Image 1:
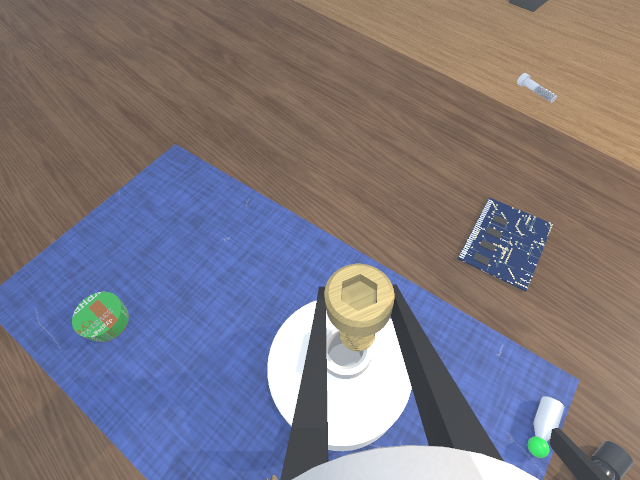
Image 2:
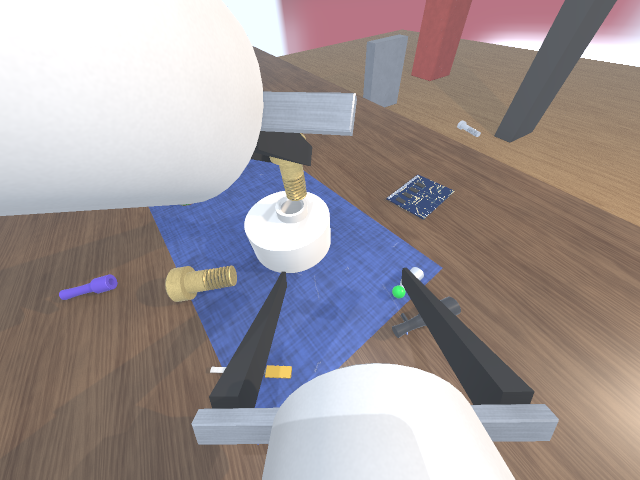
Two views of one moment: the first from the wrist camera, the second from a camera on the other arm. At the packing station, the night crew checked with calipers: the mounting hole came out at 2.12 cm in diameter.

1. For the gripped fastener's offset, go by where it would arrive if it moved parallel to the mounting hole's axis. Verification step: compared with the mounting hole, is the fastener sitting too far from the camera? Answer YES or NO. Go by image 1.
YES
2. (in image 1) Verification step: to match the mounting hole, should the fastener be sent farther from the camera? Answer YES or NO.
NO
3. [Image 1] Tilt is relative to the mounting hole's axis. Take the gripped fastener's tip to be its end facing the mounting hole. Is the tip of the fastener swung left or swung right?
It's swung right.
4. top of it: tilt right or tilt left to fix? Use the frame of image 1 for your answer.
right
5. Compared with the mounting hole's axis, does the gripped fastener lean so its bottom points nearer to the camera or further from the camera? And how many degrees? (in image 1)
Nearer, 1 degree
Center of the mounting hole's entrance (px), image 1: (345, 346)
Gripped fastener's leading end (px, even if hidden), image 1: (357, 334)
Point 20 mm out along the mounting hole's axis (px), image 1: (346, 335)
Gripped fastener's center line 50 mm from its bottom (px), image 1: (359, 295)
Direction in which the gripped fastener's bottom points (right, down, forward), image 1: [0.07, 0.56, 0.83]
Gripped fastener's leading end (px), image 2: (296, 195)
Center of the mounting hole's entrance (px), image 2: (291, 205)
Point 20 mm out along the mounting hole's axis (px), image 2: (287, 188)
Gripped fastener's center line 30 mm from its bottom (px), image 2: (291, 166)
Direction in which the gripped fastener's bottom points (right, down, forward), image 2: [0.09, 0.66, 0.75]
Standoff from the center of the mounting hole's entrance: 10.7 mm
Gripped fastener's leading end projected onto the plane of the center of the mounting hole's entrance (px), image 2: (298, 203)
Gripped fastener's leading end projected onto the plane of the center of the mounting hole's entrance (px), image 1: (356, 340)
